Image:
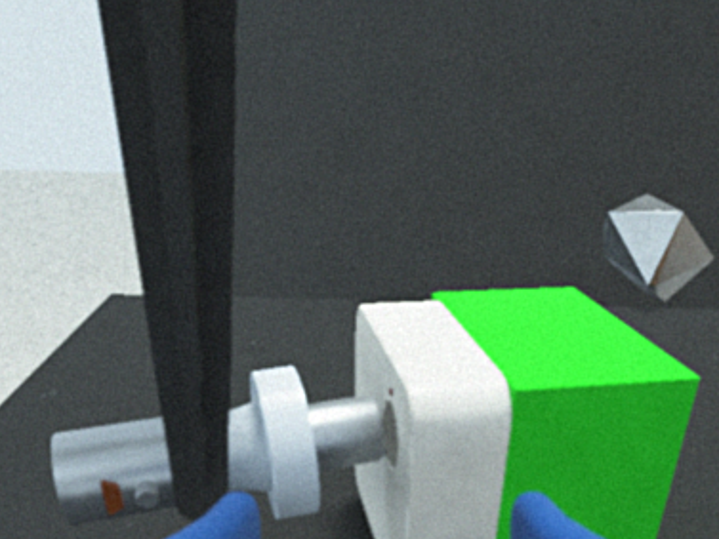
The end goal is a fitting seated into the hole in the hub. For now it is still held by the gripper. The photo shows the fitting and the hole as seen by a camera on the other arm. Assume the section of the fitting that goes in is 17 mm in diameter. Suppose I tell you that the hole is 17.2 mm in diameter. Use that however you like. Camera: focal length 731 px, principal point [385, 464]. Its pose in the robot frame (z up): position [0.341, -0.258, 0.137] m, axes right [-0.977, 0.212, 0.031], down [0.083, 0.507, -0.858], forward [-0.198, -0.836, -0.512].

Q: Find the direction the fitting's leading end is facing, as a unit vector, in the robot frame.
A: [-1.00, -0.08, 0.06]

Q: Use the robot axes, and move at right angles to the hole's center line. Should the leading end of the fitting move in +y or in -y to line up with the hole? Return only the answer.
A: +y

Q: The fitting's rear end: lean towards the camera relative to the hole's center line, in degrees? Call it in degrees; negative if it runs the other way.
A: 2

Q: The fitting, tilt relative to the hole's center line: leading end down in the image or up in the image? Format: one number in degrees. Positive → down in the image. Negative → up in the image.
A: -5

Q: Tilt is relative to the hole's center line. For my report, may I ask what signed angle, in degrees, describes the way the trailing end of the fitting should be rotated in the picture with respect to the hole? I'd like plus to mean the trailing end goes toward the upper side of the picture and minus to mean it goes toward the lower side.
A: +5°

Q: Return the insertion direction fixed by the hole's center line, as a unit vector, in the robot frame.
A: [-1.00, 0.00, 0.00]

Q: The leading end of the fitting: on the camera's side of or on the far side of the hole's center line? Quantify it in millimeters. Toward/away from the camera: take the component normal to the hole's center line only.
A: Unclear from this view: somewhere between 0 mm and 10 mm to the far side. I'd look again from closer, or from another side.
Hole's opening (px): [390, 434]
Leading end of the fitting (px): [375, 427]
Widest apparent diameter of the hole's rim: 68 px
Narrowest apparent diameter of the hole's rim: 14 px
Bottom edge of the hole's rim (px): [392, 468]
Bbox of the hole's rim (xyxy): [382, 400, 398, 468]
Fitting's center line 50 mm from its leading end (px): [174, 461]
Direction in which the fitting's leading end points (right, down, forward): [0.96, -0.17, 0.23]
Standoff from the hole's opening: 3 mm
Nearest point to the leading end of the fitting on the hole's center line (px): [379, 435]
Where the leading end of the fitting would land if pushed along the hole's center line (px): [386, 426]
